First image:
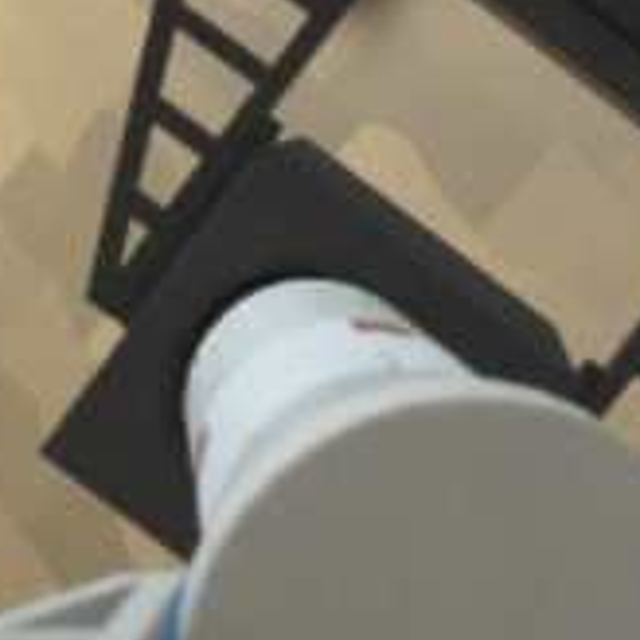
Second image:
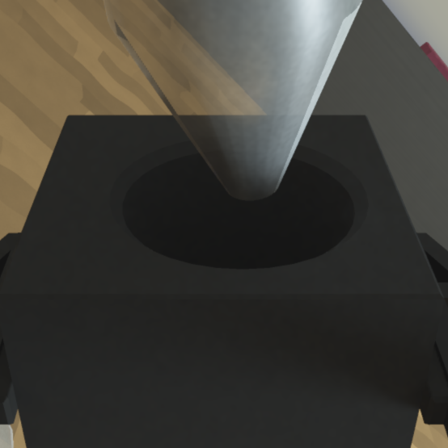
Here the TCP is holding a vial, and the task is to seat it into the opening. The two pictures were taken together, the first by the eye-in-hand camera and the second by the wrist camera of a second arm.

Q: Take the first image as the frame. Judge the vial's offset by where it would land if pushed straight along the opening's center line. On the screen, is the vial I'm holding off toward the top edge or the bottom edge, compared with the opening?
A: top
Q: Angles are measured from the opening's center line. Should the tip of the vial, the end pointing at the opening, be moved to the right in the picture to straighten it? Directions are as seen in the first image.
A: Yes
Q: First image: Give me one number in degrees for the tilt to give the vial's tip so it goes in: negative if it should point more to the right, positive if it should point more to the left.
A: -8°
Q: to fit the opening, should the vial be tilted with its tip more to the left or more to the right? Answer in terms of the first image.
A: right
